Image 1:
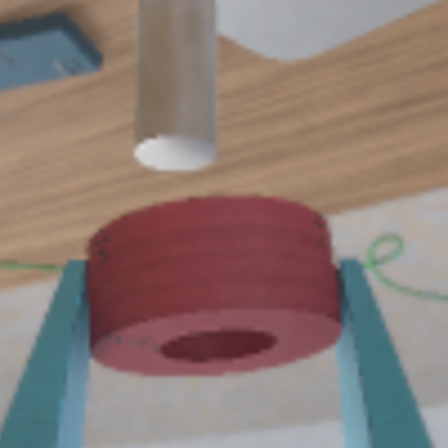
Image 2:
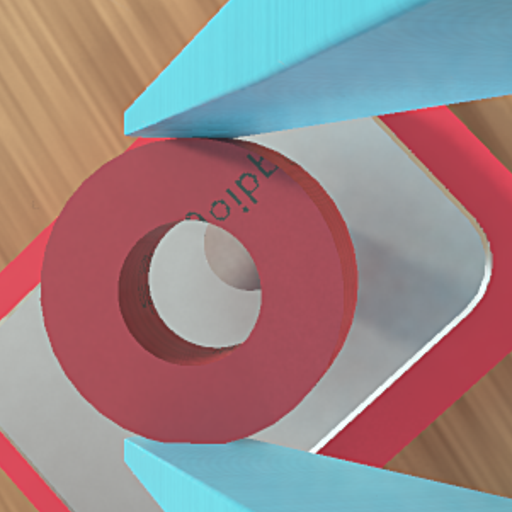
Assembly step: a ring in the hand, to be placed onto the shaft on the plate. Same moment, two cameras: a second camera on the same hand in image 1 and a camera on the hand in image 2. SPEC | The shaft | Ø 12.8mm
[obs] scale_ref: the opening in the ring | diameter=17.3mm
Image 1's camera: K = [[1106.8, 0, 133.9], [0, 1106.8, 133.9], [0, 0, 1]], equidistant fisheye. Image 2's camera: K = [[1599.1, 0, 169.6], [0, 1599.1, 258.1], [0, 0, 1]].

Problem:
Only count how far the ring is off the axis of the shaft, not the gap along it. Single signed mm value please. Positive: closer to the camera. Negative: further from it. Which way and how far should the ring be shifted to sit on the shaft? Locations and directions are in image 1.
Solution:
2
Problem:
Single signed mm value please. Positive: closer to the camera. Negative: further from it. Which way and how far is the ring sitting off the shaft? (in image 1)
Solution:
-2
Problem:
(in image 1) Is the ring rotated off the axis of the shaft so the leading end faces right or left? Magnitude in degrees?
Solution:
4.6 degrees left
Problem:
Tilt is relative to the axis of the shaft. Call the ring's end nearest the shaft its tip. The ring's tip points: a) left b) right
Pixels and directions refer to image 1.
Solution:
a
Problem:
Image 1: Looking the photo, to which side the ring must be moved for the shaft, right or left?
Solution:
Left
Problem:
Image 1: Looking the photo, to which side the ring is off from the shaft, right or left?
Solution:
Right
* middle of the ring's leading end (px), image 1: [208, 242]
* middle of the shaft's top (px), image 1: [176, 154]
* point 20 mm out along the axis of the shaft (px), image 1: [175, 279]
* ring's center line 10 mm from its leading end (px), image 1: [214, 306]
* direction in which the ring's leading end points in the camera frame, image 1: [-0.06, -0.90, 0.44]
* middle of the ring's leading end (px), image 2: [214, 280]
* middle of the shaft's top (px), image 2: [250, 243]
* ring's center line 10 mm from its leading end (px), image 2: [199, 288]
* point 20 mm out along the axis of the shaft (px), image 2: [223, 241]
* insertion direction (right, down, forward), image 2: [0.21, 0.00, 0.98]
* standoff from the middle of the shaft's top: 13 mm
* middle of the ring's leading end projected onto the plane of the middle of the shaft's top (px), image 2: [233, 279]
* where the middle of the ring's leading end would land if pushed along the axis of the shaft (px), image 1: [208, 160]
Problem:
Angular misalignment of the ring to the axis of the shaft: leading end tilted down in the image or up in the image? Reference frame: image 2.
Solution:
up
